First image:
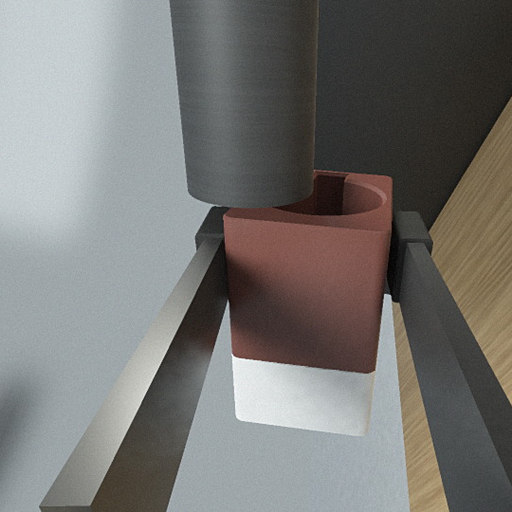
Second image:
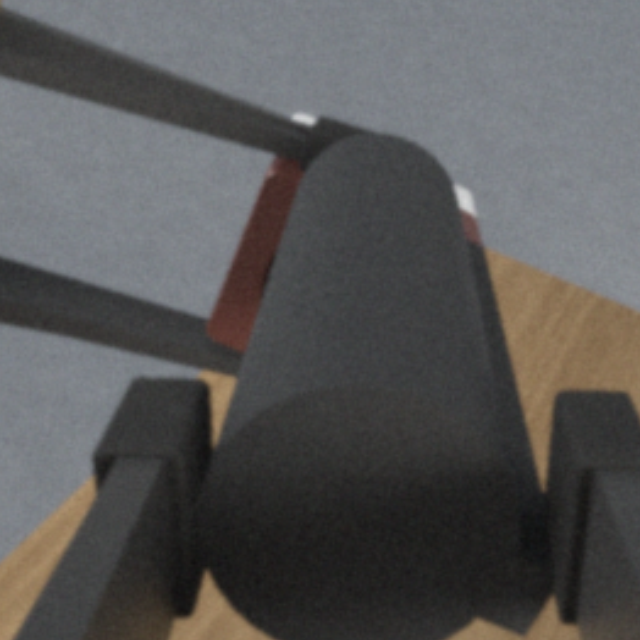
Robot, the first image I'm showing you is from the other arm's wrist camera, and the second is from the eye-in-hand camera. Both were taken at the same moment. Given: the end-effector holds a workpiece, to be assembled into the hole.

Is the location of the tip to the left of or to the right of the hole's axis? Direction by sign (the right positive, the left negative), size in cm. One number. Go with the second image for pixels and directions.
0.5
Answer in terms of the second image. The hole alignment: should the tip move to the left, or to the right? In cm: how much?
0.5 cm left
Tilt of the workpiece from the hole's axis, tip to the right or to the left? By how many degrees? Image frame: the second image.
0°
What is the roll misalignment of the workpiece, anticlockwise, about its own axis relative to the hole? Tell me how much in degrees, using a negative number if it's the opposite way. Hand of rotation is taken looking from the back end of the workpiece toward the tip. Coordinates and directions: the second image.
-2
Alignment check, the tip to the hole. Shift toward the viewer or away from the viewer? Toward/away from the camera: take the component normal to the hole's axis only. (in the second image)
away
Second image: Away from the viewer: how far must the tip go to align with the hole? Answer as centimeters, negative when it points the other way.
1.9
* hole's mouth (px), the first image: (321, 192)
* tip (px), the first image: (252, 187)
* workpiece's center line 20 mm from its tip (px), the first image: (249, 114)
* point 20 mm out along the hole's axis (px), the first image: (324, 119)
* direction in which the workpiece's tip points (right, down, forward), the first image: [-0.06, 0.90, 0.42]
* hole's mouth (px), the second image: (346, 302)
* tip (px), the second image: (377, 218)
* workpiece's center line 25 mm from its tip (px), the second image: (375, 253)
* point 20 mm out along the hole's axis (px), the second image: (343, 336)
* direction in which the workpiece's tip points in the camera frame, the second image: [-0.04, -0.47, 0.88]
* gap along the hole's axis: 0.0 cm
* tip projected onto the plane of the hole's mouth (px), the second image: (377, 217)
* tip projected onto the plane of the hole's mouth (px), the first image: (252, 188)
